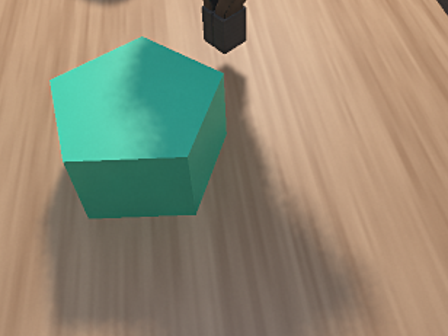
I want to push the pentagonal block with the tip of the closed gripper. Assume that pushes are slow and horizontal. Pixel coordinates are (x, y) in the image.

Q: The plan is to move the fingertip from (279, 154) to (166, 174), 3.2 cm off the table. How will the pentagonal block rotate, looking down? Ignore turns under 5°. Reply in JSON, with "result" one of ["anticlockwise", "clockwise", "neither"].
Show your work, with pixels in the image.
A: In the image, it goes mostly left.
The center of mass is at (141, 129). Projected to the push's height, it's at (137, 113).
The push's line passes below the center of mass.
Pushing left, below the center of mass, turns it clockwise.
Answer: {"result": "clockwise"}
